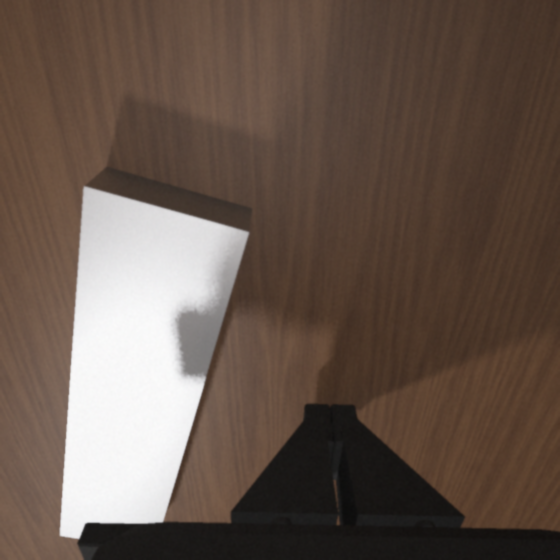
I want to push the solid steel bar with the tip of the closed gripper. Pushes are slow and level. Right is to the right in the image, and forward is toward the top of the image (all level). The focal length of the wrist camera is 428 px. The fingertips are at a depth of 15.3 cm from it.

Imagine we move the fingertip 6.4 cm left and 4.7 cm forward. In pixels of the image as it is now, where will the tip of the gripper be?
[123, 315]

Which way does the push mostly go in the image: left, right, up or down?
left

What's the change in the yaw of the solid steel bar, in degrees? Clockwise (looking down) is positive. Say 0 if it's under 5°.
-28

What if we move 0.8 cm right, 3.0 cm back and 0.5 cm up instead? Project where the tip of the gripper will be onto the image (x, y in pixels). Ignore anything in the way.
[345, 485]
